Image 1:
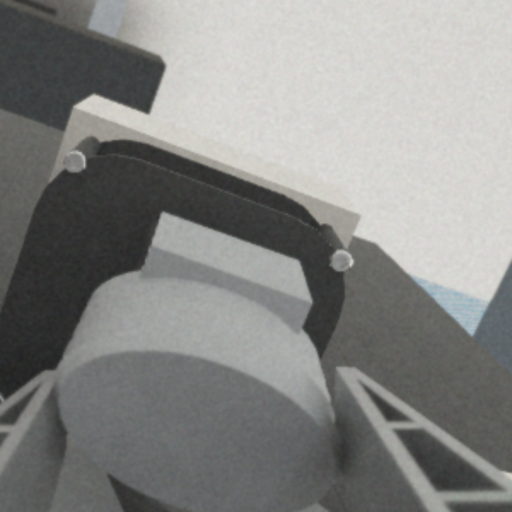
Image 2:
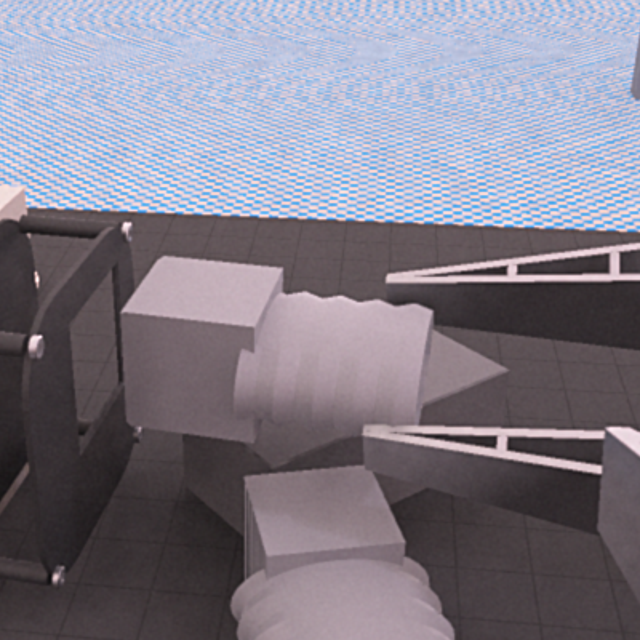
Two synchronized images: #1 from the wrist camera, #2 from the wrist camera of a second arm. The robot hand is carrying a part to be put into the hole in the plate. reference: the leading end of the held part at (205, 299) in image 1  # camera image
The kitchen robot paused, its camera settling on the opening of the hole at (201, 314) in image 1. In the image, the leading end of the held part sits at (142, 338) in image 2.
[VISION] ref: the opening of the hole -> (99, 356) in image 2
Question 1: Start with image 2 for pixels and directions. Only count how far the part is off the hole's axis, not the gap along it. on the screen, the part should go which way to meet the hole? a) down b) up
a

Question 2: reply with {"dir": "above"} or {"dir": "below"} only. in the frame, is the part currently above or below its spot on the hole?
{"dir": "above"}

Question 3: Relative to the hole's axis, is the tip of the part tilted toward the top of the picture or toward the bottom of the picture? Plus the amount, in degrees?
1° up

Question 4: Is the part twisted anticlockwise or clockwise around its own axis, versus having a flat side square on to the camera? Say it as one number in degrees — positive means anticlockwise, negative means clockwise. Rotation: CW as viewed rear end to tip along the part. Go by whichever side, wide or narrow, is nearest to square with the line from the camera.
30

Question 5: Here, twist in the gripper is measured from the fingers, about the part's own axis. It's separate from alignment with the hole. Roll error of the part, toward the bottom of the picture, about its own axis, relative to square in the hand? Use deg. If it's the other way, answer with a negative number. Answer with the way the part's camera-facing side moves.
-21

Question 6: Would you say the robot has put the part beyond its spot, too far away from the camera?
No

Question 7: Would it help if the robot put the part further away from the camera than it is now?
Yes

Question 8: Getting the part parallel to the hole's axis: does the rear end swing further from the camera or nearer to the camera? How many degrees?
0°
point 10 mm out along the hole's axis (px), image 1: (201, 328)
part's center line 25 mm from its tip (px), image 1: (203, 337)
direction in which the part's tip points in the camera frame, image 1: [0.07, -0.30, 0.95]
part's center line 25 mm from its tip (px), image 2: (240, 350)
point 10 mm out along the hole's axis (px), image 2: (137, 360)
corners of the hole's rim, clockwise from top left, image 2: (117, 265), (124, 381), (81, 450), (71, 326)
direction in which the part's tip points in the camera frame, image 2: [-0.96, -0.12, 0.24]
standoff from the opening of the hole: 12.3 mm
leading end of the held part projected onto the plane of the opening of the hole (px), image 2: (95, 333)
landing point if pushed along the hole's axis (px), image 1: (205, 284)
